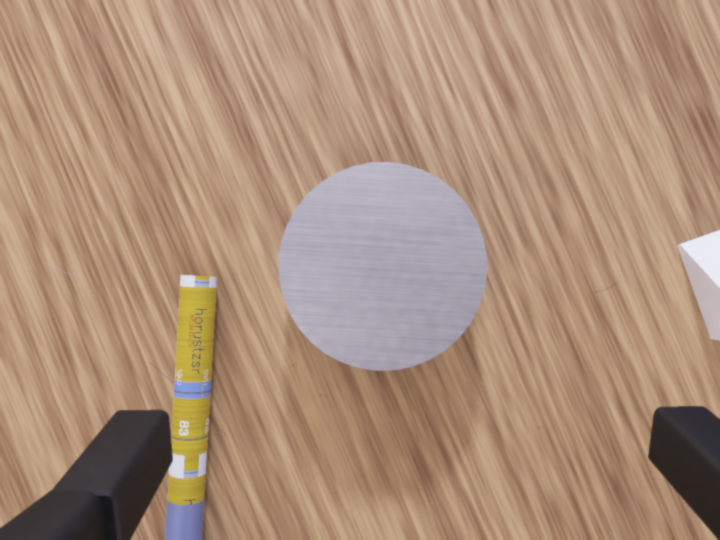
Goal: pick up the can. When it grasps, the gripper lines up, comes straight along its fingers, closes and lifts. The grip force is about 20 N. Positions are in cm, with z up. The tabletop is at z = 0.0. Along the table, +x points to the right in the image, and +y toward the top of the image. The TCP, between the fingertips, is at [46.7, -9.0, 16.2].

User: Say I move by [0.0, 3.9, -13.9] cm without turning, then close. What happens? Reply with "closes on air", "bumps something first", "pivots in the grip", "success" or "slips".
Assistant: success

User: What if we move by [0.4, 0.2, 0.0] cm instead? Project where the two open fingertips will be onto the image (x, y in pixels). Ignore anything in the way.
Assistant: [193, 424] and [671, 421]

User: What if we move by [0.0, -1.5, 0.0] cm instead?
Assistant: [171, 518] and [650, 514]
